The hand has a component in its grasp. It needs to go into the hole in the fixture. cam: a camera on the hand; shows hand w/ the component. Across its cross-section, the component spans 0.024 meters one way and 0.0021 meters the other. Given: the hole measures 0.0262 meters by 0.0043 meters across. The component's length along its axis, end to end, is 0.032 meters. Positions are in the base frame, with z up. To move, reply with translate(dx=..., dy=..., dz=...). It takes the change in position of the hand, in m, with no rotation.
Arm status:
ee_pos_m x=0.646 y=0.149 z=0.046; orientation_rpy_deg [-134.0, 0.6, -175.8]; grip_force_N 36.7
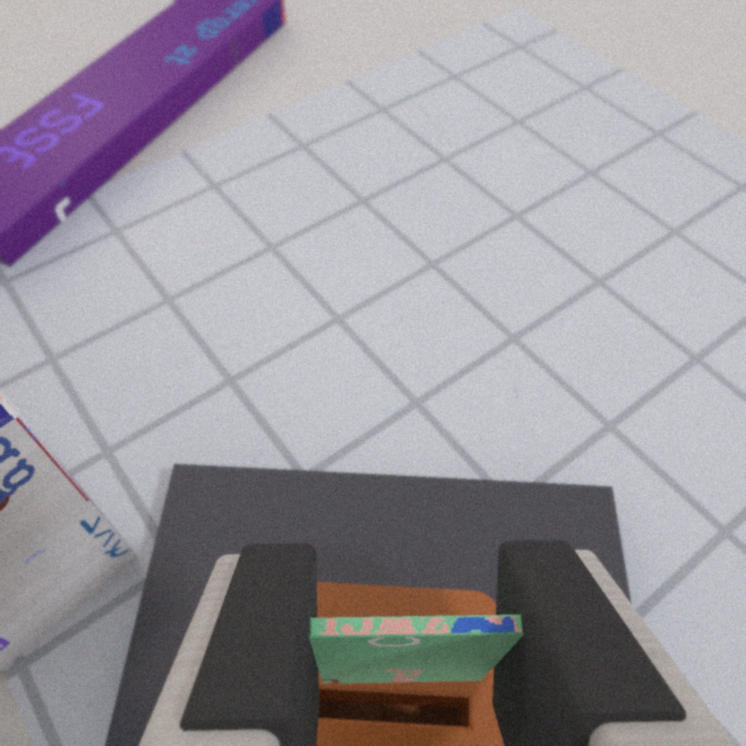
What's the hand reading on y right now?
0.149

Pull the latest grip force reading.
36.7 N

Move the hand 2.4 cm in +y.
translate(dx=0.000, dy=0.024, dz=0.000)
